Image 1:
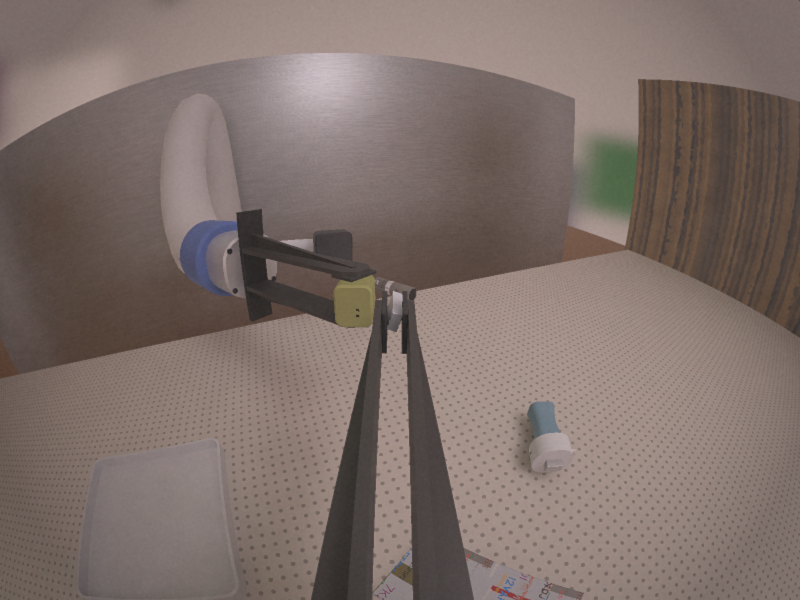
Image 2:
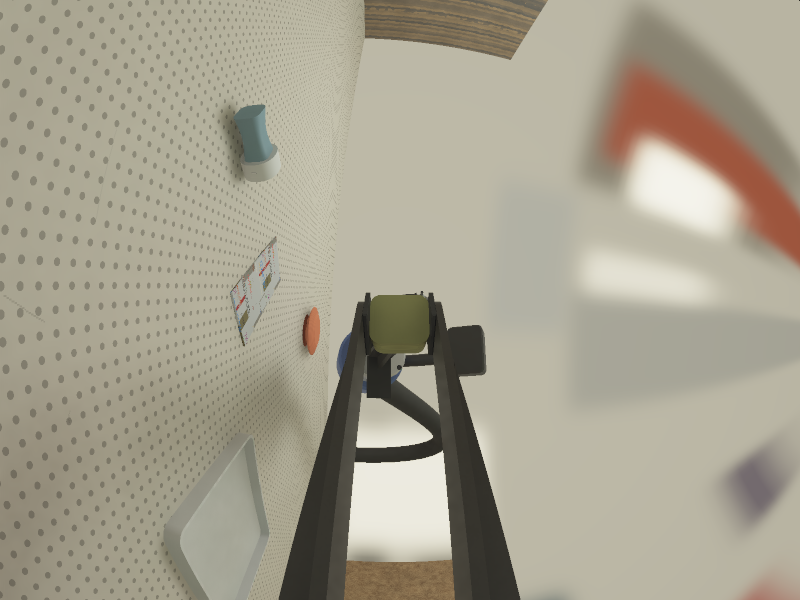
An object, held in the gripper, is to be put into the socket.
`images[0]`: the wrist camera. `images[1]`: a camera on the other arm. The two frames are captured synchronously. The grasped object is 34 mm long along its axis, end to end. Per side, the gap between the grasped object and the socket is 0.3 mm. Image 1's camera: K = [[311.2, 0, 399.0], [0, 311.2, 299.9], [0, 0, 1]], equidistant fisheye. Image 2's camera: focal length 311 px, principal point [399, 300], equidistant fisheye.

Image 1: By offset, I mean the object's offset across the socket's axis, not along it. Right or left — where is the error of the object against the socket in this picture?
Right
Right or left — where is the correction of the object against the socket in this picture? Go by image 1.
Left
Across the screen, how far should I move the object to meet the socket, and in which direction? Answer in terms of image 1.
18 mm to the left
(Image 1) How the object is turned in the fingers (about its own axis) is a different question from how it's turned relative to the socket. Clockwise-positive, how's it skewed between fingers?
+19°
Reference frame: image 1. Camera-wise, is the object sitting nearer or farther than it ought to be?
nearer
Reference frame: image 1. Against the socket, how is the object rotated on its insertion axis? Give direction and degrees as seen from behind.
Clockwise 19°
